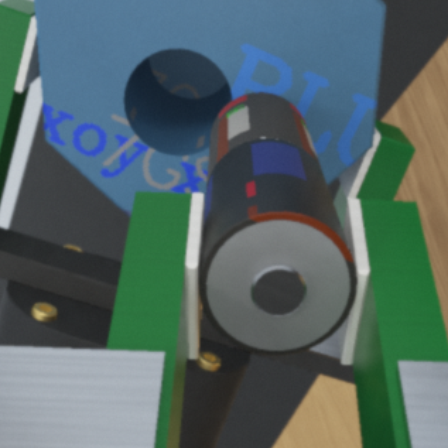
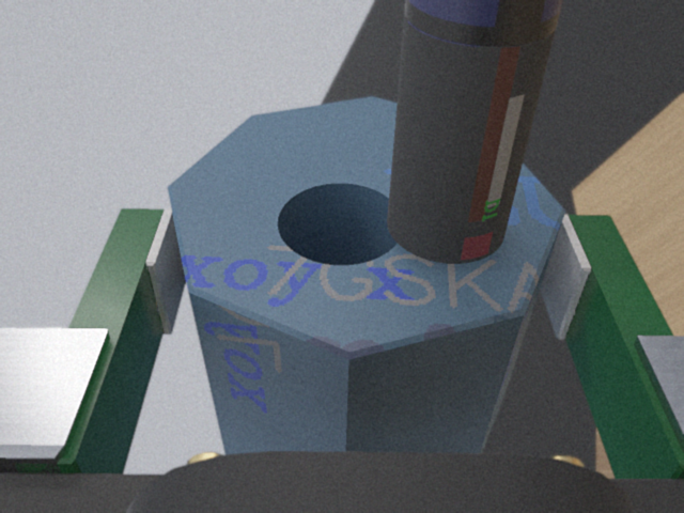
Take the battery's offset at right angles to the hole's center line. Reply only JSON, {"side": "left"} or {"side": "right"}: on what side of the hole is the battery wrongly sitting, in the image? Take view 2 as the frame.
{"side": "right"}
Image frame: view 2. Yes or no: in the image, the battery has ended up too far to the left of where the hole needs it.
No
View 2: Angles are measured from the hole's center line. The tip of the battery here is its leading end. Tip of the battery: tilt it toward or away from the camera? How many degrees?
Away, 2°
